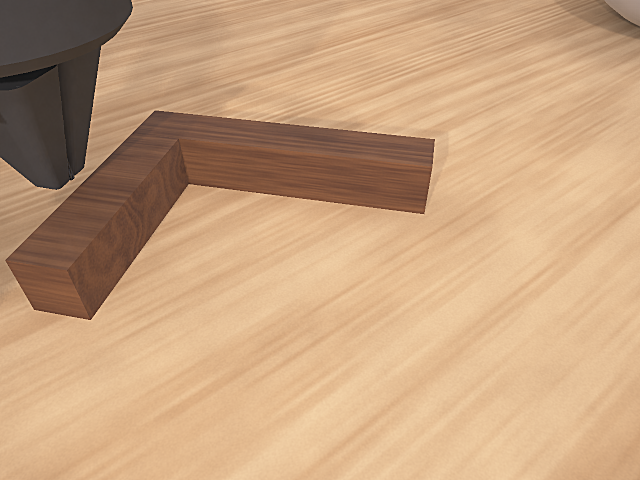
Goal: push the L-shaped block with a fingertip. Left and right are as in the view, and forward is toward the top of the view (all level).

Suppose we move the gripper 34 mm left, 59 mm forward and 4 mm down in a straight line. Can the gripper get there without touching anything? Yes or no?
Yes
